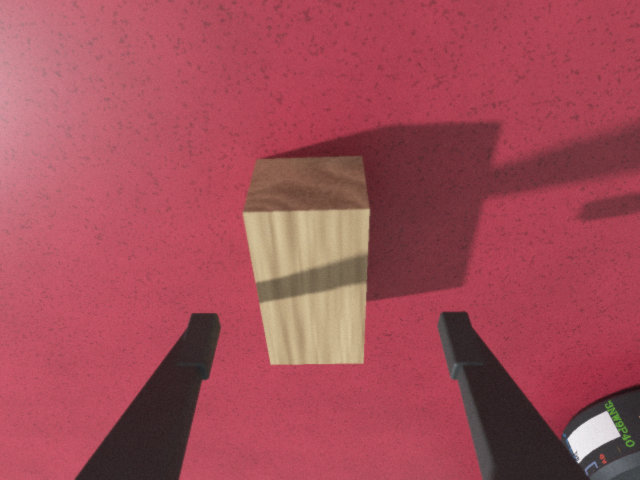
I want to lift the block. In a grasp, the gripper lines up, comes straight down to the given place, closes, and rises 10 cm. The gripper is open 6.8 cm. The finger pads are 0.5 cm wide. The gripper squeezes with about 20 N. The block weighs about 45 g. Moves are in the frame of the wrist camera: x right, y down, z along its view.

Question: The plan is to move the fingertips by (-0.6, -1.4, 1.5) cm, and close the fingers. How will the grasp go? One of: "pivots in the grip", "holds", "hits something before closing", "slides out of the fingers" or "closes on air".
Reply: holds
